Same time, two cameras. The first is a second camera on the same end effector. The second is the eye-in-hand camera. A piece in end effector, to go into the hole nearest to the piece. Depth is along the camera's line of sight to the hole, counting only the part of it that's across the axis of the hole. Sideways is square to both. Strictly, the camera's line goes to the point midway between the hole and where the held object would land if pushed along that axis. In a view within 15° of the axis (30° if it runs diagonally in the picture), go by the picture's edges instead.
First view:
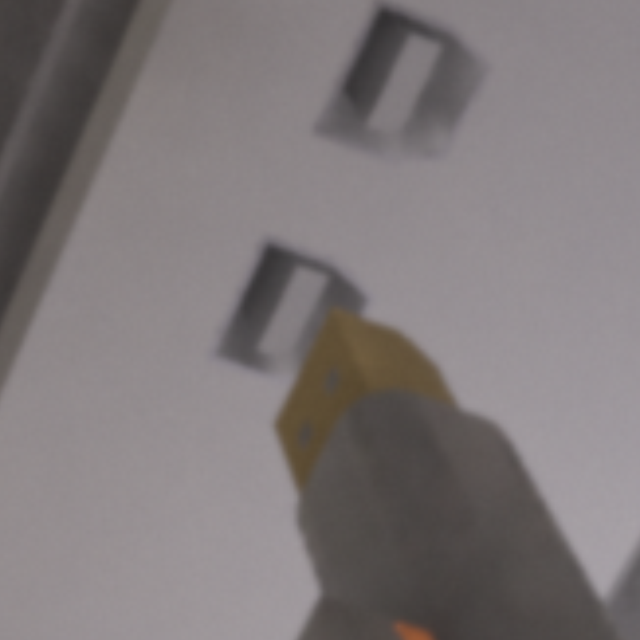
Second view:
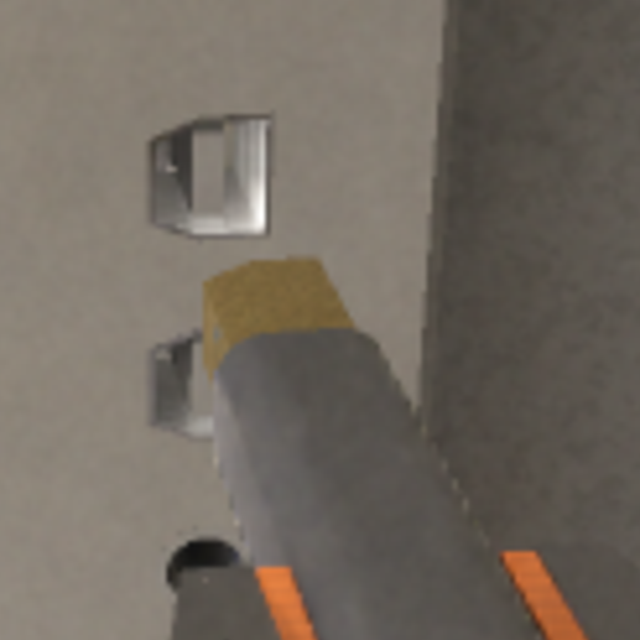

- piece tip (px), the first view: (358,383)
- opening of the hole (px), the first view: (294,318)
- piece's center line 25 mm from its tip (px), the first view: (460,611)
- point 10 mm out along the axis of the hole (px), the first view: (322,384)
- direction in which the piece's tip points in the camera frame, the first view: [-0.04, -0.44, 0.90]
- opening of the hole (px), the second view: (210,179)
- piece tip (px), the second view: (258,315)
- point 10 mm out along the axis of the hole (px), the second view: (236,235)
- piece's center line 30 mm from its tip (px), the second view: (373,574)
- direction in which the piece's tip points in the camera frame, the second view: [-0.04, -0.44, 0.90]
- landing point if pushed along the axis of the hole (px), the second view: (214,218)
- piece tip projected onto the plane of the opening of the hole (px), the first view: (309,276)
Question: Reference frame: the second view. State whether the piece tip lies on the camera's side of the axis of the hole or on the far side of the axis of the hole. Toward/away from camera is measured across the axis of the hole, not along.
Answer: far side
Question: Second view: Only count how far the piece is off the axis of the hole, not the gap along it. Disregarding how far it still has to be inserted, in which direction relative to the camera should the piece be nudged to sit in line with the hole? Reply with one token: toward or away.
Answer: toward
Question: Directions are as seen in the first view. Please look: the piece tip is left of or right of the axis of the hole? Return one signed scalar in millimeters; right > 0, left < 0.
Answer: 2
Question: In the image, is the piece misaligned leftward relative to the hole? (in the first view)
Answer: No
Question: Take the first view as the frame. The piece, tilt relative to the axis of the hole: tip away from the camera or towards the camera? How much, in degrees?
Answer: 0.0 degrees
